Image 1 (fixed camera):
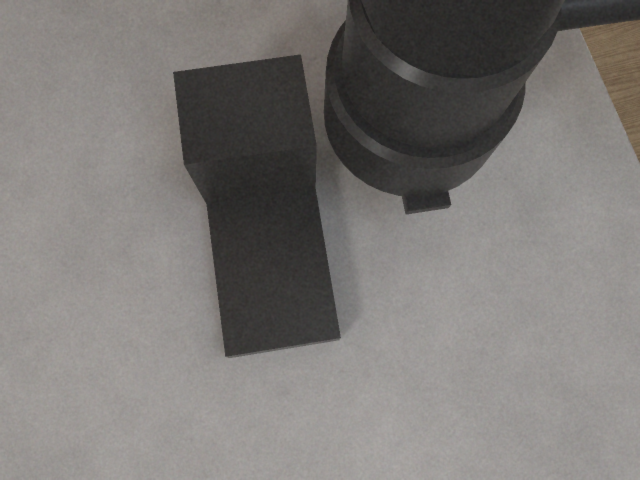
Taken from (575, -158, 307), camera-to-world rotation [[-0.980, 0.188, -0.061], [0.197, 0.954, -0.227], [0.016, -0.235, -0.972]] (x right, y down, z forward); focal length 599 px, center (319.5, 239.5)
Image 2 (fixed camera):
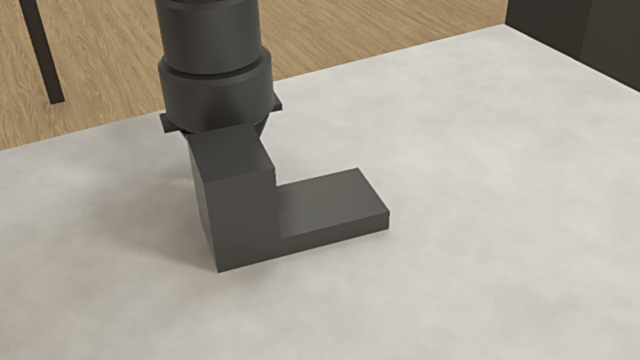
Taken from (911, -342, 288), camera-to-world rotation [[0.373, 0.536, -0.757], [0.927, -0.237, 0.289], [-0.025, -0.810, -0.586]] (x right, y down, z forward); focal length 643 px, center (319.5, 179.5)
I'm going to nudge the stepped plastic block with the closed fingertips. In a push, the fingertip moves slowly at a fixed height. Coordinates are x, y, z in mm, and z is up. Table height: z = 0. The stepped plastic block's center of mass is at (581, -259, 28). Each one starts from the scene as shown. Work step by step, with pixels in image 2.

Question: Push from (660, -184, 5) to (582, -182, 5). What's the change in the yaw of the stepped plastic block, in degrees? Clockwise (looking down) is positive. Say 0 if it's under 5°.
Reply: Center of mass: (260, 200)
Path: (415, 271) to (366, 200)
Looking along the push, its line passes 77 mm right of the center of mass.
Pushing on the right turns it counterclockwise.
Answer: -25

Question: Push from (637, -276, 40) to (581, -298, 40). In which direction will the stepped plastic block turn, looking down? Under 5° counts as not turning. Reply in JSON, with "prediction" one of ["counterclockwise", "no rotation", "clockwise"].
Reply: Center of mass: (260, 200)
Path: (259, 245) to (200, 200)
Looking along the push, its line passes 36 mm left of the center of mass.
Pushing on the left turns it clockwise.
Answer: {"prediction": "clockwise"}

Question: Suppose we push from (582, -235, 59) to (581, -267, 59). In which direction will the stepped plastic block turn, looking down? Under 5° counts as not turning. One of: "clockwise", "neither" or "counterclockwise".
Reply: Center of mass: (260, 200)
Path: (292, 153) to (243, 164)
The line of the push goes through the center of mass.
That leaves almost no lever to turn it.
Answer: neither

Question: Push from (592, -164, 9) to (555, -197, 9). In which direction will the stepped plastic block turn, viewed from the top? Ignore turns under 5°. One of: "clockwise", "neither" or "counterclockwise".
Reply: Center of mass: (260, 200)
Path: (394, 197) to (331, 180)
Looking along the push, its line passes 63 mm right of the center of mass.
Pushing on the right turns it counterclockwise.
Answer: counterclockwise
